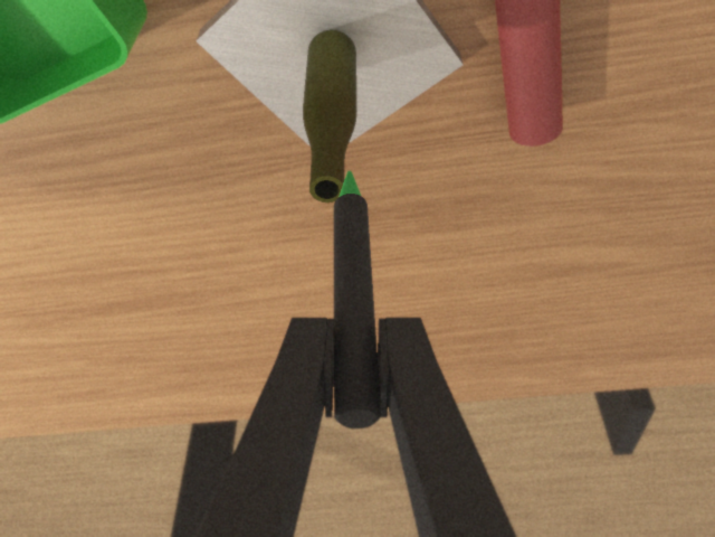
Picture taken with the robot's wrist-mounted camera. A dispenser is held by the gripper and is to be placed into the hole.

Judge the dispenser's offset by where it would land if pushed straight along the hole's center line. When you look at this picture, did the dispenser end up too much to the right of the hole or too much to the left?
right
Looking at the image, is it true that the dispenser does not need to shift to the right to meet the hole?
Yes
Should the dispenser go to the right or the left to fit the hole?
It should go to the left.
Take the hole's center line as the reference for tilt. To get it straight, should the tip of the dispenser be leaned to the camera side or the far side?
Lean it 3° to the camera side.
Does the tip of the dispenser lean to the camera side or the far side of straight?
It leans to the far side, by 3°.
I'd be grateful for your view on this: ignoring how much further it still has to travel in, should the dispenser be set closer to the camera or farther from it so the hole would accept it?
farther
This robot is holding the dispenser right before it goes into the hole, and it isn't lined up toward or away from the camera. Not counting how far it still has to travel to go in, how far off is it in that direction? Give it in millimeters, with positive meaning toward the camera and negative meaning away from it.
+17 mm
